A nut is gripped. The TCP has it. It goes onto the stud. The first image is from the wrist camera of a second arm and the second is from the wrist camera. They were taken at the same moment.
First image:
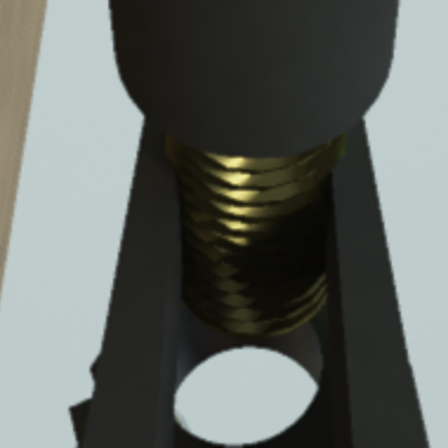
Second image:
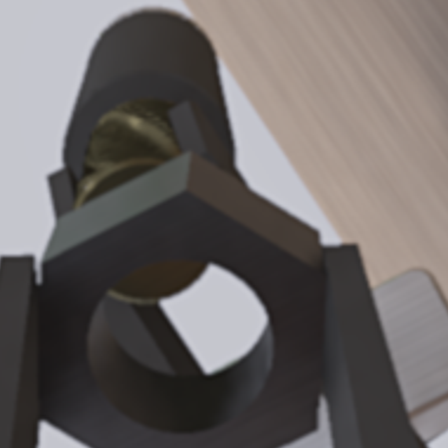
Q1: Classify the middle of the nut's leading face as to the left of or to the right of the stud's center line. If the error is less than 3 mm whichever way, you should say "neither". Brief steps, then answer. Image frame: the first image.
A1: Leading end at (237, 362), stud at (253, 268)
Gap along the axis ≈ 10.8 mm
Pushed straight on, it lands at (236, 322)
Its miss has a component of 17.4 px left
Scale that way ≈ 8.36 px/mm
Offset = 17.4 / 8.36 = 2.1 mm
=> neither

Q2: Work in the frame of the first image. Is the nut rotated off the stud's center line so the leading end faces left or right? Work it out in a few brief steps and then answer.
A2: Leading end at (237, 362)
10 mm back along its center line: (243, 398)
If it were straight, that would be at (238, 397)
The difference has a component of 5.1 px right
At about 7.82 px/mm, that's 5.1 / 7.82 = 0.7 mm
Its tail end leans asin(0.7 / 10) = 4° that way, so its leading end points left
=> Left

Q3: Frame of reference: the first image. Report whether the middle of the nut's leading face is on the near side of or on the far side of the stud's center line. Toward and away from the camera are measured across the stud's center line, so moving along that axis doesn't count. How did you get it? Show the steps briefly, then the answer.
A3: Leading end at (237, 362), stud at (253, 268)
Gap along the axis ≈ 10.8 mm
Pushed straight on, it lands at (236, 322)
Its miss has a component of 53.5 px to the near side
Scale that way ≈ 7.68 px/mm
Offset = 53.5 / 7.68 = 7.0 mm
=> Near side

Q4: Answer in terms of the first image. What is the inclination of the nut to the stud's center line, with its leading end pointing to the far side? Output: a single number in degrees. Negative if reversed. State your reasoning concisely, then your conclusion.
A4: Leading end at (237, 362)
10 mm back along its center line: (243, 398)
If it were straight, that would be at (238, 397)
The difference has a component of 1.3 px to the near side
At about 7.52 px/mm, that's 1.3 / 7.52 = 0.2 mm
Its tail end leans asin(0.2 / 10) = 1° that way, so its leading end points to the far side
=> 1

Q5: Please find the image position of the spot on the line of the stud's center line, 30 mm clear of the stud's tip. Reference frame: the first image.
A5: (253, 376)

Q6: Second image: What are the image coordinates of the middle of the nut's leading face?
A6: (185, 296)

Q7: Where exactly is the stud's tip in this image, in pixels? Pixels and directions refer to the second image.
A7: (145, 232)

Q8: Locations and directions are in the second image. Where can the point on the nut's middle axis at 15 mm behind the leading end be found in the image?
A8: (180, 341)

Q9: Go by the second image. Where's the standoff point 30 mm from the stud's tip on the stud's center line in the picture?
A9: (142, 302)

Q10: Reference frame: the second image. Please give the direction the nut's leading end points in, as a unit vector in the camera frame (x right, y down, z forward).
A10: [0.02, -0.22, 0.98]

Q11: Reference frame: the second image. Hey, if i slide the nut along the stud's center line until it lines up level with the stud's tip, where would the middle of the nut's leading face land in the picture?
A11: (184, 271)

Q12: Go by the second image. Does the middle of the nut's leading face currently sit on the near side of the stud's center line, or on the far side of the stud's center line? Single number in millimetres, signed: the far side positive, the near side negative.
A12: 5.2

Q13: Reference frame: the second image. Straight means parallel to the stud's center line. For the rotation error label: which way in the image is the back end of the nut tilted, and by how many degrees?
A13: Left, 3°

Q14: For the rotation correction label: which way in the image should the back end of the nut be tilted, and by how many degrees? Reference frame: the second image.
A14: Right, 3°
